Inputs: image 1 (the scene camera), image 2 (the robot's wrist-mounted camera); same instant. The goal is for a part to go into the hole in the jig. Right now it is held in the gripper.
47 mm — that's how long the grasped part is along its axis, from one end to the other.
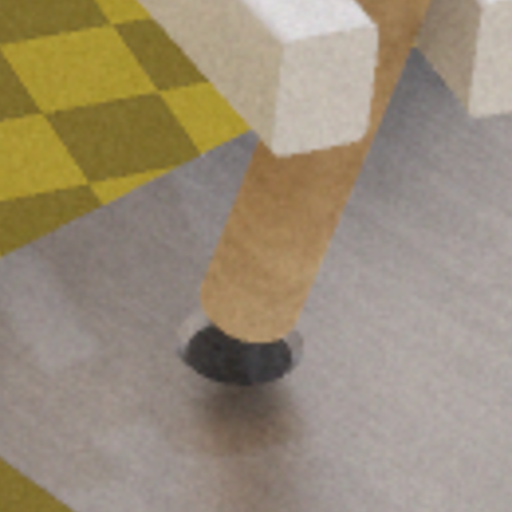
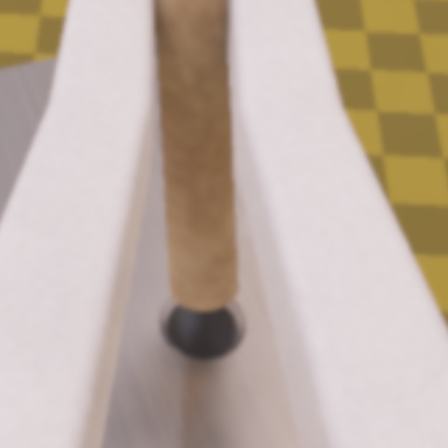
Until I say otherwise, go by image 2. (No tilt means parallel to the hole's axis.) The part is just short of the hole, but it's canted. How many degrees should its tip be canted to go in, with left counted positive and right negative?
+7°
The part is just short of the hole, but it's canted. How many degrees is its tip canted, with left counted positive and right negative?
-7°
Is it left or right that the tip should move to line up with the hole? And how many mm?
0.1 mm right
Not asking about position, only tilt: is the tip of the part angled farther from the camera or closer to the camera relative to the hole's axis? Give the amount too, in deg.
15° closer
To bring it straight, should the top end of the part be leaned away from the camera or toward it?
Lean it 15 degrees toward the camera.
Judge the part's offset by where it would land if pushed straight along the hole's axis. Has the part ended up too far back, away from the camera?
Yes
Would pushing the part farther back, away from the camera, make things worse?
Yes
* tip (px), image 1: (248, 306)
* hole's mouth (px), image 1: (239, 345)
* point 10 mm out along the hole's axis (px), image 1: (248, 229)
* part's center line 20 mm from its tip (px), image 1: (324, 117)
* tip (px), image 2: (204, 290)
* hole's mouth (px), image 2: (202, 322)
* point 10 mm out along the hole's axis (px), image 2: (208, 258)
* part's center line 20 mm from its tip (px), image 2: (195, 116)
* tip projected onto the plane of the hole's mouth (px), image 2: (202, 315)
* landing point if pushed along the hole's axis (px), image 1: (244, 351)
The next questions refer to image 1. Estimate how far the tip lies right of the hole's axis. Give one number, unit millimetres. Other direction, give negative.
0.4
